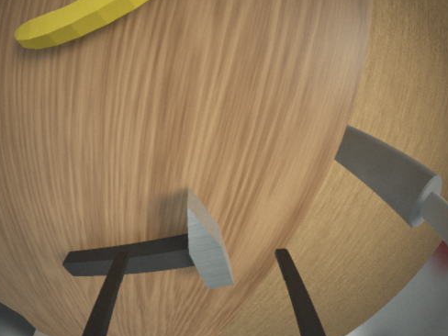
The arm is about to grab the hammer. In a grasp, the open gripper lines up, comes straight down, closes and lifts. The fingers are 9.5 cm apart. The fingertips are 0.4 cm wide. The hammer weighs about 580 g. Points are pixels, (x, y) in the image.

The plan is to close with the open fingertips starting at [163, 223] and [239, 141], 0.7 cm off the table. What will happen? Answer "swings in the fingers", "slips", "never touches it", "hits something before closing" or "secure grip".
slips
